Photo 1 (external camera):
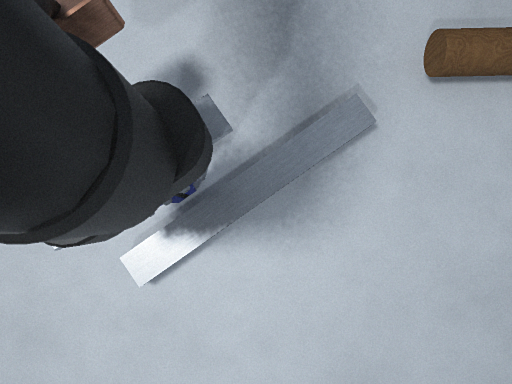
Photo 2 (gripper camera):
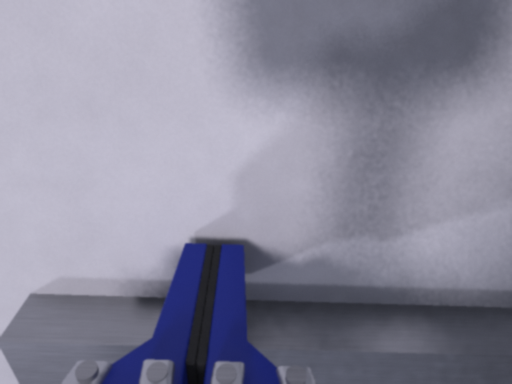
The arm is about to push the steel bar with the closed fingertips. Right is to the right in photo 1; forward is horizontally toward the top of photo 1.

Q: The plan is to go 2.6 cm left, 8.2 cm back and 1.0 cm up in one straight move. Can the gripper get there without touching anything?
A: No.
